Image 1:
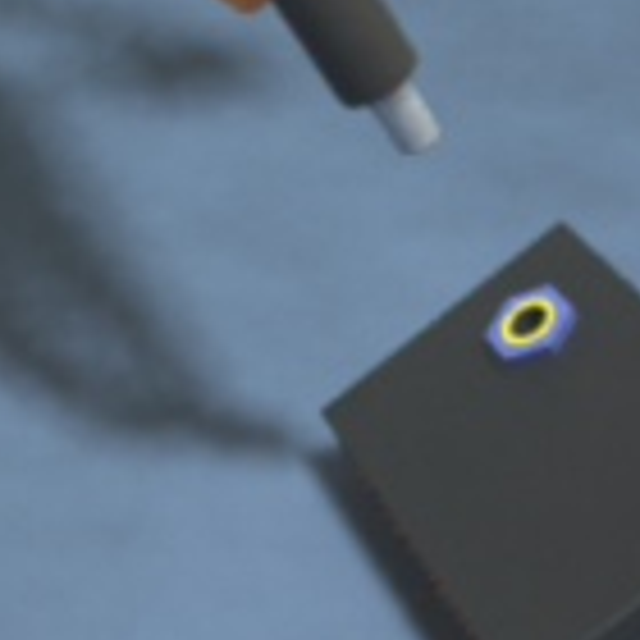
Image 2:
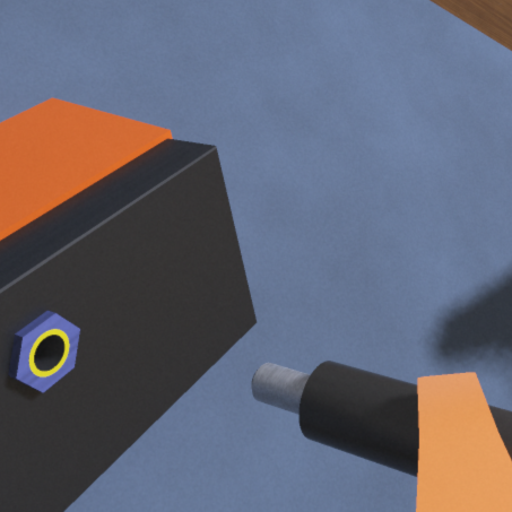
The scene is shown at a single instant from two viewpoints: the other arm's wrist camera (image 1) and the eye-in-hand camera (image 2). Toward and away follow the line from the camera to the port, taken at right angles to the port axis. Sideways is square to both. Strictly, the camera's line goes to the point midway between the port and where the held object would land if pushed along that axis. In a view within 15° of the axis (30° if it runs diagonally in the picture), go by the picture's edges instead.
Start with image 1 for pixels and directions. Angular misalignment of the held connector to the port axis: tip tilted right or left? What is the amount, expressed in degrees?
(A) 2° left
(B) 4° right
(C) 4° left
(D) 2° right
A
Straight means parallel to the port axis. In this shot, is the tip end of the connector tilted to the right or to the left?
It's tilted to the left.
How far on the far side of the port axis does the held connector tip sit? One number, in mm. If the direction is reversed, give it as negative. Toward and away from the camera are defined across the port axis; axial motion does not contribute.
-7.6
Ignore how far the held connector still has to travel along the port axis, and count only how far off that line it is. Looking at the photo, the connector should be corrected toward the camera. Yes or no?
No
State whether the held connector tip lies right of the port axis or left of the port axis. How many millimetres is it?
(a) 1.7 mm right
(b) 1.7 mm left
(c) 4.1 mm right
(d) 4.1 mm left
a
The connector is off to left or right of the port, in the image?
Right
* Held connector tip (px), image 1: [420, 143]
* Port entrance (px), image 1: [528, 321]
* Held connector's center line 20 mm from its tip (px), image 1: [338, 16]
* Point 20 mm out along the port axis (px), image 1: [459, 223]
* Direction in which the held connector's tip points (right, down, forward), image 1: [0.49, 0.61, 0.62]
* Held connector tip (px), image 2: [259, 380]
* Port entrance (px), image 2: [49, 352]
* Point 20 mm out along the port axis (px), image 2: [134, 386]
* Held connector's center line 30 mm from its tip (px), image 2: [445, 438]
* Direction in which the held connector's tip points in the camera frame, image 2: [-0.84, -0.06, 0.54]
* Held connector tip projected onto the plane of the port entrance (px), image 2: [84, 320]
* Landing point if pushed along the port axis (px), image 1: [559, 344]
